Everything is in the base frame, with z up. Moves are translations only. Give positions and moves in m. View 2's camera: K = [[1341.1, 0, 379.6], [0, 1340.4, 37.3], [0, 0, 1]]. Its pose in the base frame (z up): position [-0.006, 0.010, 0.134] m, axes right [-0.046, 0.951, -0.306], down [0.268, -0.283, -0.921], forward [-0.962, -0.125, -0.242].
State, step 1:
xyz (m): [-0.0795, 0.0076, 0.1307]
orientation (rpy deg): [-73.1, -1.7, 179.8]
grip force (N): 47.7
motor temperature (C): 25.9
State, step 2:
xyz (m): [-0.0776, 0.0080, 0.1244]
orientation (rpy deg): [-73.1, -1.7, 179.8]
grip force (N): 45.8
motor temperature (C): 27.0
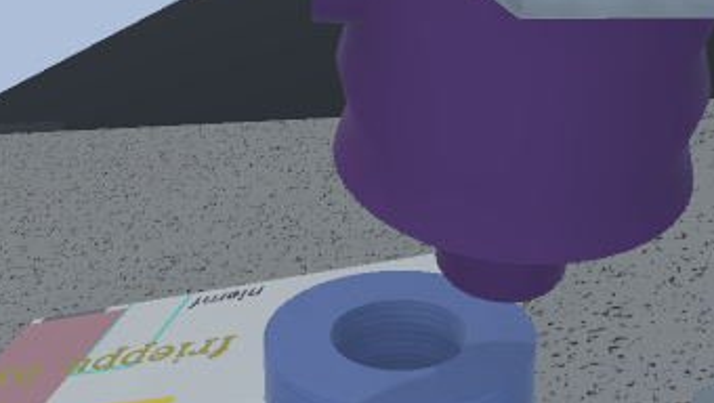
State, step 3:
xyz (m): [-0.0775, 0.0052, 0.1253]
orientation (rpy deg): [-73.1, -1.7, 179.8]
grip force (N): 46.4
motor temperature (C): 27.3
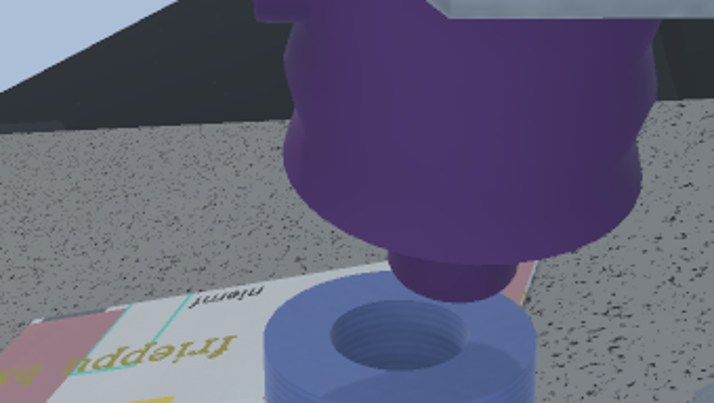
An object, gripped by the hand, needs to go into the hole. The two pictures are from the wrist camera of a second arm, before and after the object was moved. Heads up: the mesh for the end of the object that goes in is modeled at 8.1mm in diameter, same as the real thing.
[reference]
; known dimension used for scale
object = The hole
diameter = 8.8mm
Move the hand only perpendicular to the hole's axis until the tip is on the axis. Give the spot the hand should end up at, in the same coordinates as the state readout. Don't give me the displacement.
[-0.0773, 0.0021, 0.1263]
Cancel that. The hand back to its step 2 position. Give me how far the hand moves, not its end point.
[-0.0001, 0.0028, -0.0009]
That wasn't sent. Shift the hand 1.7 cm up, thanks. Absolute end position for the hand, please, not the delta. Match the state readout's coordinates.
[-0.0775, 0.0052, 0.1423]
